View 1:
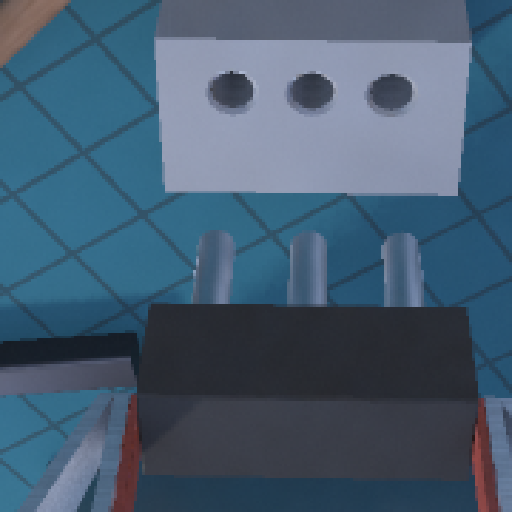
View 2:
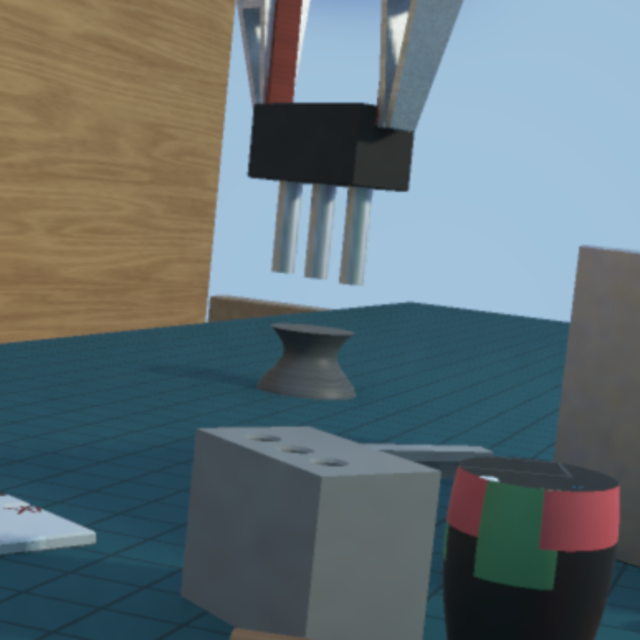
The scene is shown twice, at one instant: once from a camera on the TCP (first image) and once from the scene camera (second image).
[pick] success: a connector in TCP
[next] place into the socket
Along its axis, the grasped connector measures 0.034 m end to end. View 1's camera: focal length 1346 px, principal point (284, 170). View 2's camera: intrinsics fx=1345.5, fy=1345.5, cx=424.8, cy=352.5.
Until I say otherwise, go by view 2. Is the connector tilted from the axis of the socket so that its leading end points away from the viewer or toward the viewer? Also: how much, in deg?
0°
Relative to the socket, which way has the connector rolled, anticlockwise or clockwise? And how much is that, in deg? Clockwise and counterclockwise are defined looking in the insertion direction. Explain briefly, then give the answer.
Across its leading end, its midline runs from (306, 277) to (324, 278)
Matched to the socket, that would run from (306, 277) to (324, 278)
So it's rolled about 0°
So: 0°
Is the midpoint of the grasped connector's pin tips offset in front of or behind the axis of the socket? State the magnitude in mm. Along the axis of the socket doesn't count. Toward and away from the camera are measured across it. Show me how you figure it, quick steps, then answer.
View 2: leading end at (315, 278), socket at (294, 449)
View 1: leading end at (308, 245), socket at (312, 93)
Let g be the gap along the axis, d the offset away from view 2's camera, and s the offset to the right in view 2
s ≈ 0.7 mm
In view 2 it looks 34.0 mm out along the axis: 0.98 g + 0.18 d = 34.0
In view 1 it looks 0.0 mm across the axis (right is positive): 0.83 d - 0.56 s = 0.0
Solving: g = 34.6 mm, d = 0.5 mm
So: 0.5 mm behind
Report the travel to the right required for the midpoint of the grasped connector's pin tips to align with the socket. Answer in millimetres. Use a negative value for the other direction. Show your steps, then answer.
Leading end at (315, 278), socket at (294, 449)
Gap along the axis ≈ 34.5 mm
Pushed straight in, it lands at (298, 449)
Its miss has a component of 3.6 px to the right
Scale that way ≈ 5.02 px/mm
Offset = 3.6 / 5.02 = 0.7 mm
So: -0.7
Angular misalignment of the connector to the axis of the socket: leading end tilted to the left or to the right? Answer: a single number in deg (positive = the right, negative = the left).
0
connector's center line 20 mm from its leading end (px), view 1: (307, 353)
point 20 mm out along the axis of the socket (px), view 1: (310, 173)
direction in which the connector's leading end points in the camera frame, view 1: [0.02, -0.60, 0.80]
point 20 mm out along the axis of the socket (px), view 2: (304, 350)
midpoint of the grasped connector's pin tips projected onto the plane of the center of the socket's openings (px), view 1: (311, 98)
